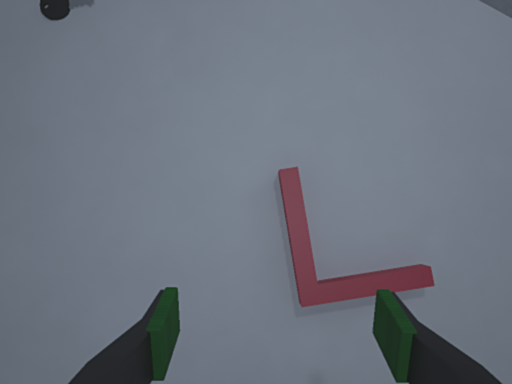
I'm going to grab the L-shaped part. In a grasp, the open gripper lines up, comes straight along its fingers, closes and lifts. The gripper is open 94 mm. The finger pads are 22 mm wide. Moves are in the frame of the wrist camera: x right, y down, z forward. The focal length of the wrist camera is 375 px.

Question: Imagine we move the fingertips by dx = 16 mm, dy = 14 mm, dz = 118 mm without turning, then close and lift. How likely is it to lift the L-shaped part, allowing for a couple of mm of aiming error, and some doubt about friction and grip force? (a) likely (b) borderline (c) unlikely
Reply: c

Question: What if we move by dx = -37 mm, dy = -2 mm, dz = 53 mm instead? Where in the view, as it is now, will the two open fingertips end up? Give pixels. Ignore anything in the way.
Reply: [137, 280] and [287, 281]

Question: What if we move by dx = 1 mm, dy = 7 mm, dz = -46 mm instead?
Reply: [154, 367] and [415, 369]
